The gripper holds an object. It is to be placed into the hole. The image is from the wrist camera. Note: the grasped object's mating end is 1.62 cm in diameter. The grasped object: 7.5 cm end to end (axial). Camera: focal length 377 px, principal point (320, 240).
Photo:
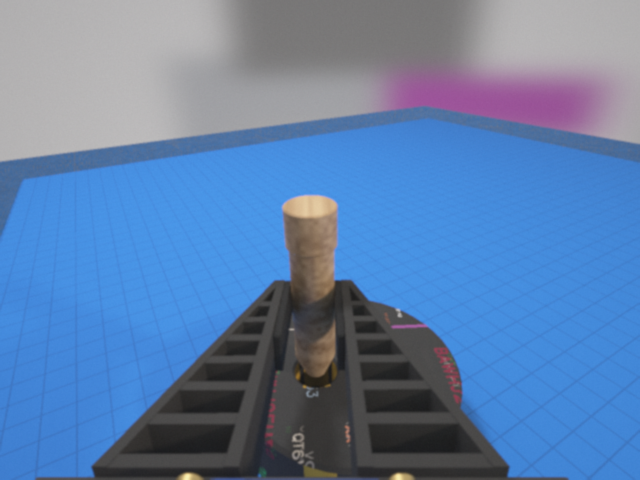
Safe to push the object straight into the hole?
Yes. It's lined up and straight, so guide it straight in.

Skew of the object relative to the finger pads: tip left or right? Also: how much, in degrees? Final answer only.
0.0°
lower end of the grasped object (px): (315, 369)
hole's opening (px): (315, 369)
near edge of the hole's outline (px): (316, 386)
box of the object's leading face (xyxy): [305, 361, 325, 377]
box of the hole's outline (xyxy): [294, 353, 336, 386]
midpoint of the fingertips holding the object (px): (313, 294)
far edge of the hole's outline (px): (315, 353)
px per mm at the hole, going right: 2.4
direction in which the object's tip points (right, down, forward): [0.02, 0.88, 0.48]
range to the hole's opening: 16.8 cm

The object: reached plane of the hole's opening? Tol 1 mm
yes
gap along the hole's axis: 0.2 mm
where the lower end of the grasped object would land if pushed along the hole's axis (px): (315, 369)
